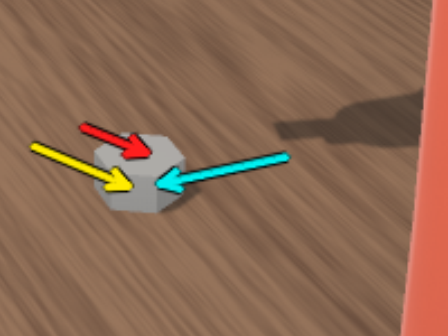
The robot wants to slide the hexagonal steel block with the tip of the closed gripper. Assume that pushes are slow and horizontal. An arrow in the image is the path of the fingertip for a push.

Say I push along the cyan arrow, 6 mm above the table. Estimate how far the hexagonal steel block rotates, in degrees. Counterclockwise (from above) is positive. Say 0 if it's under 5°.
-19
